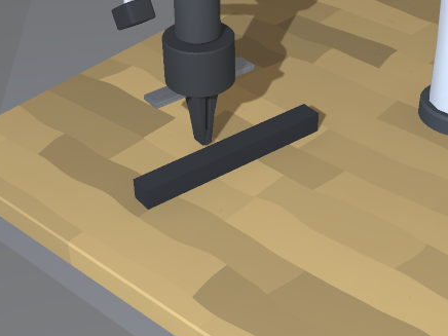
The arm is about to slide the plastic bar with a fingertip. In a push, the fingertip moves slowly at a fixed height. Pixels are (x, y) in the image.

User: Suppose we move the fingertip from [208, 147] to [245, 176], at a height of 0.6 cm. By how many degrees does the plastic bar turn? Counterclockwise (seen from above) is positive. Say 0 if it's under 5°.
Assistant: 17
